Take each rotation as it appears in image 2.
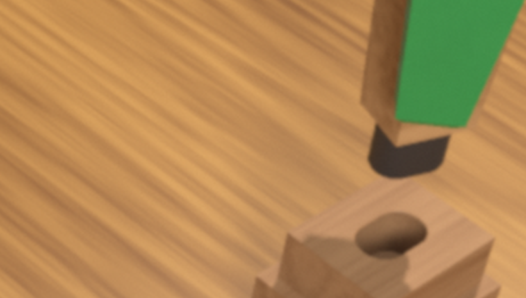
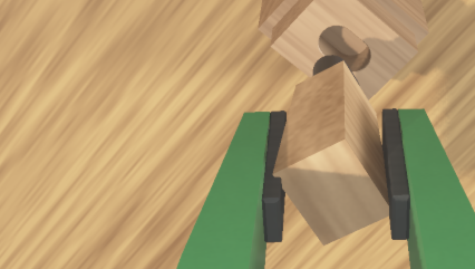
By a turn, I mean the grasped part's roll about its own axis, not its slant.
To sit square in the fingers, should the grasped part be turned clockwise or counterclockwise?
Clockwise
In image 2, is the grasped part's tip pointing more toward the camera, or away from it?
Away
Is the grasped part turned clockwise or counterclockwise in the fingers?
Counterclockwise
